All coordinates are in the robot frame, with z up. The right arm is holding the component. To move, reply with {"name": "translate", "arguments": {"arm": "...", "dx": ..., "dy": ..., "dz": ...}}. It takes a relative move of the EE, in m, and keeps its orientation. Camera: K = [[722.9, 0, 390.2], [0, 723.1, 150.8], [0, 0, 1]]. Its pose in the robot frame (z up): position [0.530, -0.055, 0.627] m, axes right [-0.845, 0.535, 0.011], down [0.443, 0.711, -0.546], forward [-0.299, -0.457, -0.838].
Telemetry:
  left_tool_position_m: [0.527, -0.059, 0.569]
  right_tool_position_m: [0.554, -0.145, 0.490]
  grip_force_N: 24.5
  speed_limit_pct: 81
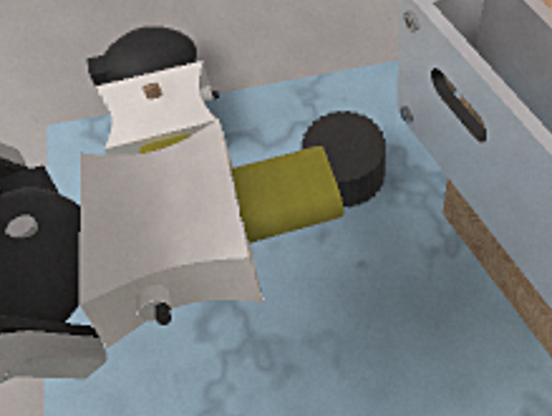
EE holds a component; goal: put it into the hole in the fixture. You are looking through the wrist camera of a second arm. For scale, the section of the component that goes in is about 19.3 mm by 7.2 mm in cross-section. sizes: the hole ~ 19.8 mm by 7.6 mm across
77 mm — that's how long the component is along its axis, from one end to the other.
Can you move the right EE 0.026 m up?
{"name": "translate", "arguments": {"arm": "right", "dx": 0.000, "dy": 0.000, "dz": 0.026}}
